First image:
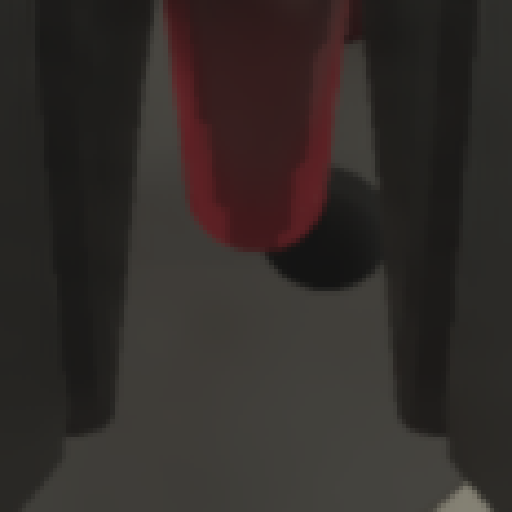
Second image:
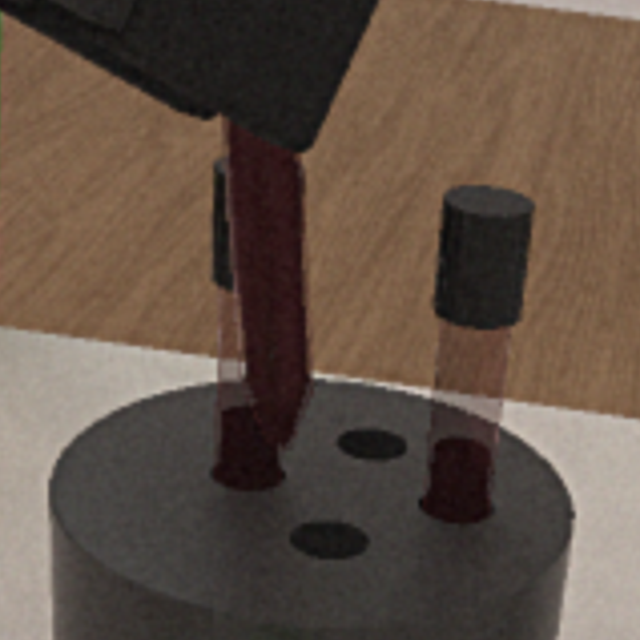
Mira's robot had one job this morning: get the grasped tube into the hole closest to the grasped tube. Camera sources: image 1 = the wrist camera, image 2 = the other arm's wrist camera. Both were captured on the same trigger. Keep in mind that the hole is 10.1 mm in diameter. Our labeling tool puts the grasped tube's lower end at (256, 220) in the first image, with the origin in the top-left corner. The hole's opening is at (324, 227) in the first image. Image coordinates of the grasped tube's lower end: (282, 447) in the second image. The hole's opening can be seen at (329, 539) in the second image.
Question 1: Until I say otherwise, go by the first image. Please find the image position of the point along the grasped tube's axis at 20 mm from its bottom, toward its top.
(256, 120)
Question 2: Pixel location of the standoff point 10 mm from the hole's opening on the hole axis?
(344, 179)
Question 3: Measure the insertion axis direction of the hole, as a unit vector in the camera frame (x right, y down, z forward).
[-0.11, 0.53, 0.84]
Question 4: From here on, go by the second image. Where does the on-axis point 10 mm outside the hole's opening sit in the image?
(334, 469)
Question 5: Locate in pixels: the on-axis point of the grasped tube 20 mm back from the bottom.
(272, 293)
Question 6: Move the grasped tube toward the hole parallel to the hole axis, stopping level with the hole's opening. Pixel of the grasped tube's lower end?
(278, 525)
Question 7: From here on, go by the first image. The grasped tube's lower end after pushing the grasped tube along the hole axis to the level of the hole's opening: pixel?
(240, 270)
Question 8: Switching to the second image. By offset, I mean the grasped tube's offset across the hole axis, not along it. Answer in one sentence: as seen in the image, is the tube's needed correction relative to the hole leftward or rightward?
Its needed correction is rightward.
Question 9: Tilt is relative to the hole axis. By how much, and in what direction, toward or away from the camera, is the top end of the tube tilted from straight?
3° away from the camera
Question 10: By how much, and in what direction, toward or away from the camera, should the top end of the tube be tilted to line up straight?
3° toward the camera
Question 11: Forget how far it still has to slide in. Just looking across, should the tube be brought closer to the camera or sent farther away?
closer
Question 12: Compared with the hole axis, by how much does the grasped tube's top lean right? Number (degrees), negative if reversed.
-6
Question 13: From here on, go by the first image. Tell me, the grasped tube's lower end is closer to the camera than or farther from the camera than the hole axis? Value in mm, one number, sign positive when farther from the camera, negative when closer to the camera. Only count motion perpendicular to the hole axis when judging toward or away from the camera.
-5.5
